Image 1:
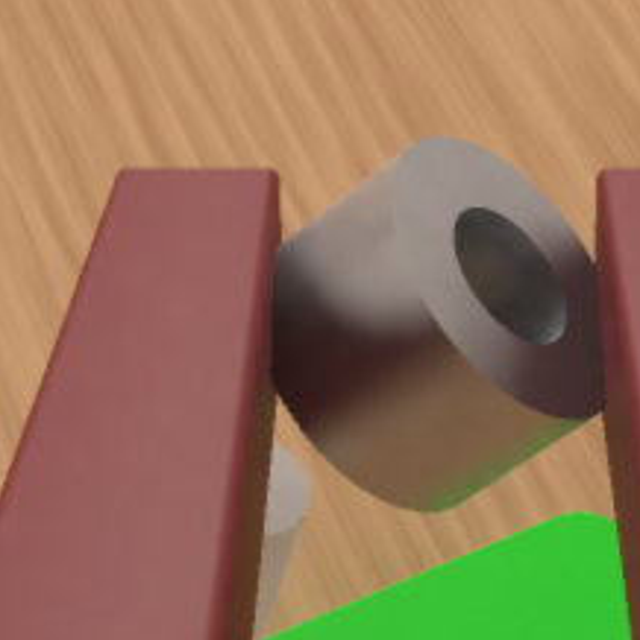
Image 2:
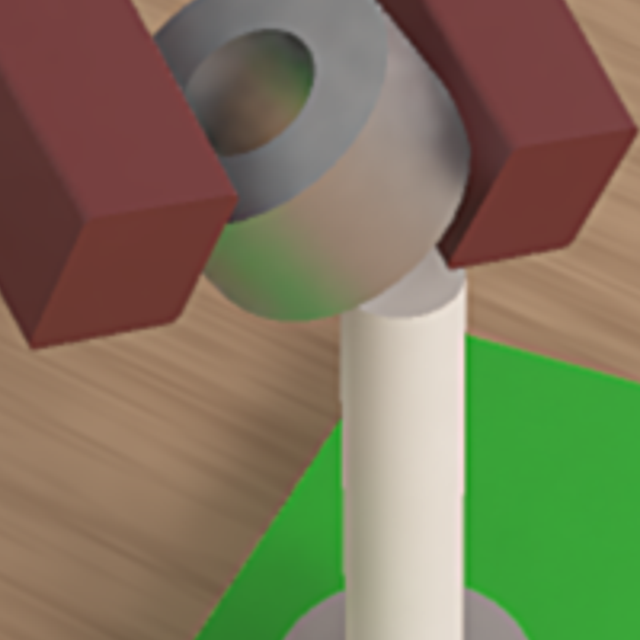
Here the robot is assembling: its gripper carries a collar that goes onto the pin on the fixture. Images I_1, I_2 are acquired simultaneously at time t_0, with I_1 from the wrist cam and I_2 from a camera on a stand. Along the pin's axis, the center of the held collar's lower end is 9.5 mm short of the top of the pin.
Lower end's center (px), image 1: (370,373)
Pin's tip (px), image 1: (245,483)
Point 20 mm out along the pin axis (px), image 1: (321,237)
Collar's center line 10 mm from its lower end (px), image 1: (499,282)
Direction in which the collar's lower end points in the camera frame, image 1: [-0.69, 0.53, 0.50]
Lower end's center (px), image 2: (336,192)
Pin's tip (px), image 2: (402,276)
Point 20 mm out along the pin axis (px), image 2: (401,9)
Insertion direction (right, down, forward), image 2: [-0.07, 0.82, 0.57]
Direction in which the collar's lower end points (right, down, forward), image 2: [0.35, 0.58, 0.74]
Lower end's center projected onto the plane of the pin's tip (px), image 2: (338,316)
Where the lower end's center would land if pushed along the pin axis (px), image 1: (332,483)

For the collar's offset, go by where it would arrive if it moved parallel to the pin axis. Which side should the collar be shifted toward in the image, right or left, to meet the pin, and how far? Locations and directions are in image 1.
Left, 4.7 mm

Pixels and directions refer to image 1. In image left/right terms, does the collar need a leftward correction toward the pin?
Yes

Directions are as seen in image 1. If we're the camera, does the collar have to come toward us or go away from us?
toward us
